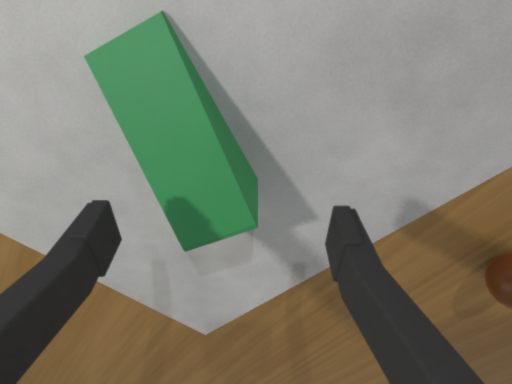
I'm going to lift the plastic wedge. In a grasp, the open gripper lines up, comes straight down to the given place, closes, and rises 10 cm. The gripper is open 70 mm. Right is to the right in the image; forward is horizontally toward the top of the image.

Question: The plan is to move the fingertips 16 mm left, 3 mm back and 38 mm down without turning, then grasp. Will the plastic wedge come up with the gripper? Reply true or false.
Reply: true

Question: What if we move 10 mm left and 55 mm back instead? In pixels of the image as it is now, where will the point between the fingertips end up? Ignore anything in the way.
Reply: [208, 315]

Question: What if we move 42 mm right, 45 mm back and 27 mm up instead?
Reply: [344, 372]
